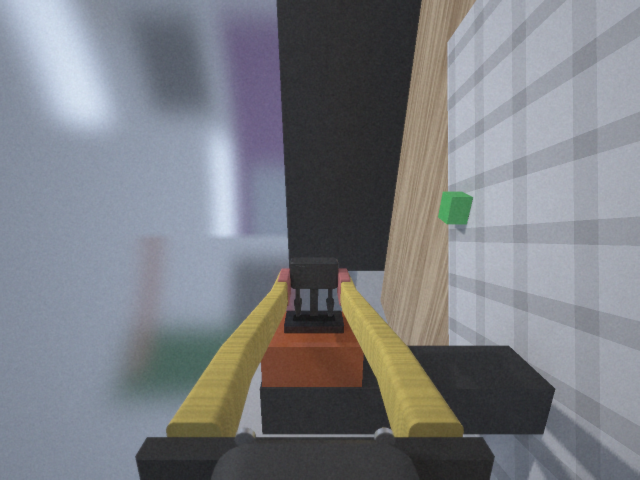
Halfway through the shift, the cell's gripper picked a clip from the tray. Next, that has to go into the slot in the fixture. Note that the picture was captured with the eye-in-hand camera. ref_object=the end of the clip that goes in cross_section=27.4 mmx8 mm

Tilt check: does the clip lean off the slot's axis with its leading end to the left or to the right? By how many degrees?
0 degrees
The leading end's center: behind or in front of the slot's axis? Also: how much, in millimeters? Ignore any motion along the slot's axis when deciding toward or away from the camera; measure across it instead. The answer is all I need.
0 mm
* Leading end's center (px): [314, 313]
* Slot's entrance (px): [314, 317]
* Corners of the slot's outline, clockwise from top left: [293, 314], [334, 314], [335, 321], [292, 321]
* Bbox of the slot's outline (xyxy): [292, 314, 335, 321]
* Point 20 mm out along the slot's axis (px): [314, 291]
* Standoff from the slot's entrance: 4 mm
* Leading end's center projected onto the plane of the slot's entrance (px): [314, 317]
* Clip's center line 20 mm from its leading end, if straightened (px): [314, 286]
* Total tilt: 0 degrees
